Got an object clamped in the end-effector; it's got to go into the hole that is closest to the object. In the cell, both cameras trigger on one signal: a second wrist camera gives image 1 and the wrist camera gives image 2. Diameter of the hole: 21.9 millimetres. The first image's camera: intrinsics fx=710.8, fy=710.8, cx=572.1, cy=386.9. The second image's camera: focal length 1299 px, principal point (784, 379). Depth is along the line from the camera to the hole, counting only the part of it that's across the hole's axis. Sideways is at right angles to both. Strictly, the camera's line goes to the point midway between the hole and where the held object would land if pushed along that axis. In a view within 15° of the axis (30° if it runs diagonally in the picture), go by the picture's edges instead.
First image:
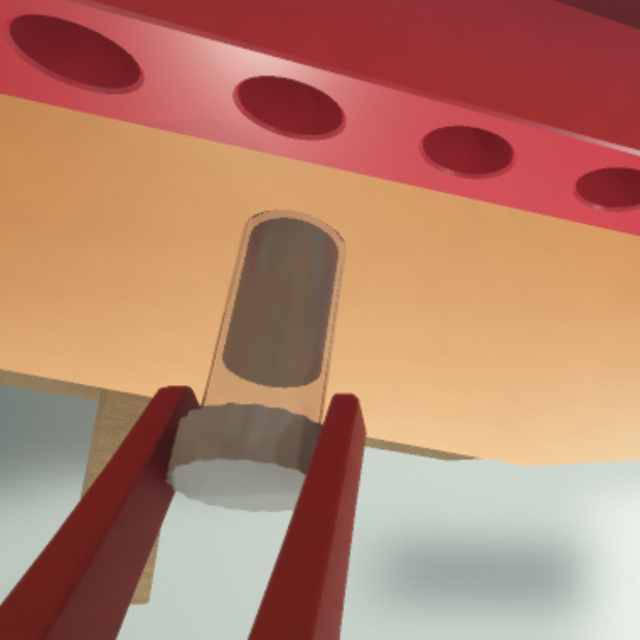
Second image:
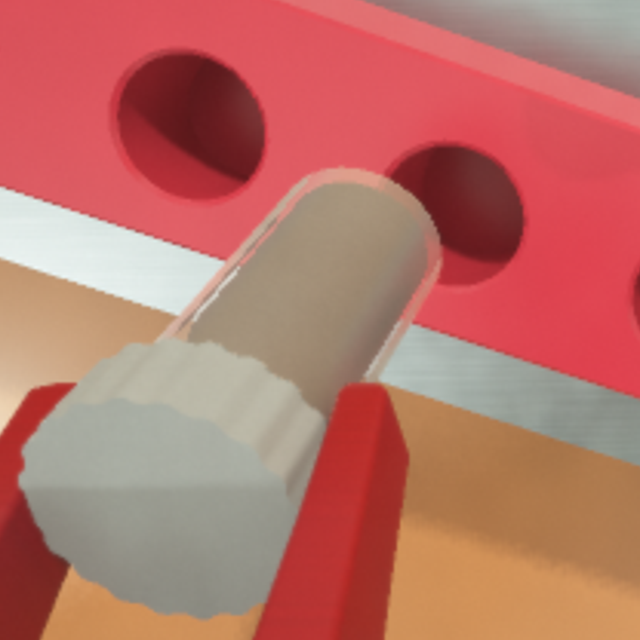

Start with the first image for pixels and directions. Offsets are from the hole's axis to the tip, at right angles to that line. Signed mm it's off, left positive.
-5 mm

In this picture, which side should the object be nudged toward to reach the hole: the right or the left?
It should be nudged toward the left.

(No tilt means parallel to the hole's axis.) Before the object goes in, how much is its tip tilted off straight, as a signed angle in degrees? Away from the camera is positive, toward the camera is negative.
+16°

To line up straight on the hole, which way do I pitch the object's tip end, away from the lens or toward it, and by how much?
Toward the lens, 16°

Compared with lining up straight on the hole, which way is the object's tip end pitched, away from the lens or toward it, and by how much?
Away from the lens, 16°

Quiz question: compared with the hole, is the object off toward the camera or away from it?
Away from it

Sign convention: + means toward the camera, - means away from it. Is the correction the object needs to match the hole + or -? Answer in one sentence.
The correction is +.

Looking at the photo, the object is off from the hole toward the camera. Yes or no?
No

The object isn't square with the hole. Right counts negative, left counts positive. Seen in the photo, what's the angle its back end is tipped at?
3°

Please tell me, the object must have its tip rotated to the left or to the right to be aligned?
To the left.

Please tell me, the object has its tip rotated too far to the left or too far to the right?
Too far to the right.
